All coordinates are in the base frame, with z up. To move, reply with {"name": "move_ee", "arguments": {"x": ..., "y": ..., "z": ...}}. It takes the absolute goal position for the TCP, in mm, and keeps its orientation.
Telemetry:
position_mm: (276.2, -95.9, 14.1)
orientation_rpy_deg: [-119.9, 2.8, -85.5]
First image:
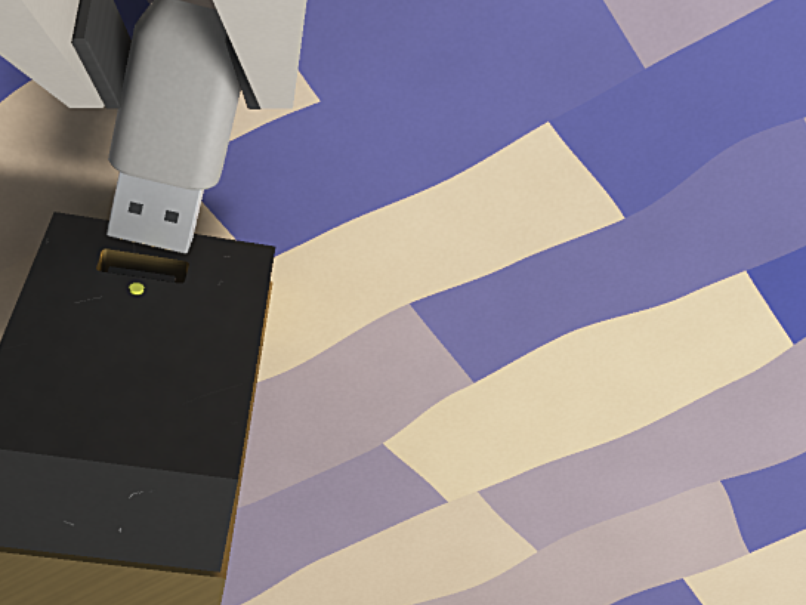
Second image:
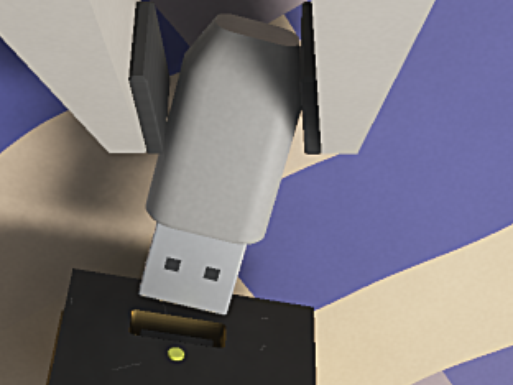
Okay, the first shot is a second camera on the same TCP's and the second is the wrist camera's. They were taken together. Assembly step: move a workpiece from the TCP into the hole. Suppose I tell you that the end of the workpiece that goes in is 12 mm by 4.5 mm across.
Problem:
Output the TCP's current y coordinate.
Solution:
-95.9
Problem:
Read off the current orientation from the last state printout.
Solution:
[-119.9, 2.8, -85.5]
